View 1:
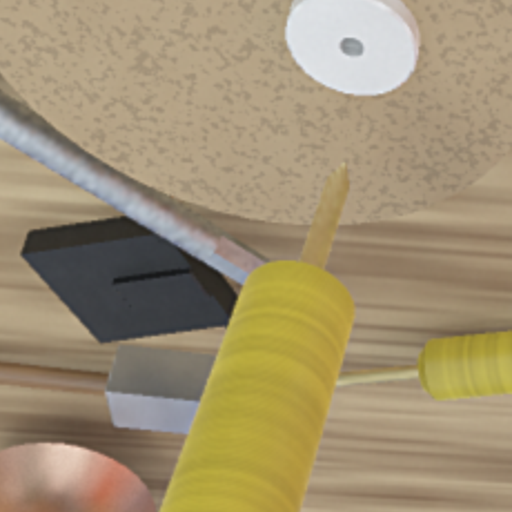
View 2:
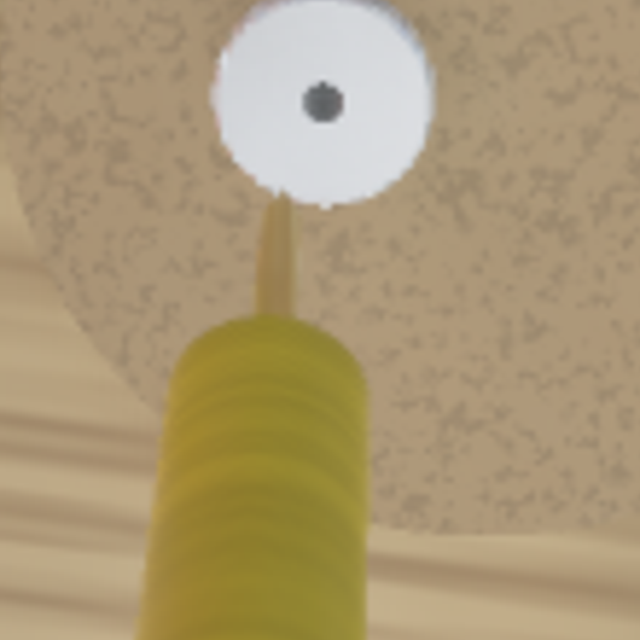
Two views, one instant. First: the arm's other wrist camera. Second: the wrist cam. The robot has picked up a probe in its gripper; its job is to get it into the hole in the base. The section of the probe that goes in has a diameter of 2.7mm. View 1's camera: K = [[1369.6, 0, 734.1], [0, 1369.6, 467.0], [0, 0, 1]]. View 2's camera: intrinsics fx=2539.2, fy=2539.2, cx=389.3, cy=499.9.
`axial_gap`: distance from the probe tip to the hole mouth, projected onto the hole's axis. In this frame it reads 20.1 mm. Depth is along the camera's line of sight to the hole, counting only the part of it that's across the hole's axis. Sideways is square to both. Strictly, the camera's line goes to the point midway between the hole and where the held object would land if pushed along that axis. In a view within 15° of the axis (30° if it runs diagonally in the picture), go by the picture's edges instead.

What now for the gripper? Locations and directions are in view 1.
Tilt the probe's tail end 4° to the right and 7° further from the camera, pivoting on its tip. Move the probe 1.7 mm to the left. Then push it straight in.
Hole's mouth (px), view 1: [351, 47]
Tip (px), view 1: [344, 163]
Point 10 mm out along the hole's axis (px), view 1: [341, 101]
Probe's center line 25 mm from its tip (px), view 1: [299, 303]
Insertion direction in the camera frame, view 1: [-0.02, -0.83, 0.55]
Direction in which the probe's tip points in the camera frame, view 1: [0.00, -0.74, 0.67]
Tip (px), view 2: [283, 191]
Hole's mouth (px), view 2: [323, 103]
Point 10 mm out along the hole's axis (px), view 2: [316, 148]
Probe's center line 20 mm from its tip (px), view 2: [271, 354]
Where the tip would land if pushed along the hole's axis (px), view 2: [300, 95]
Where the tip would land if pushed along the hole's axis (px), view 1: [365, 50]
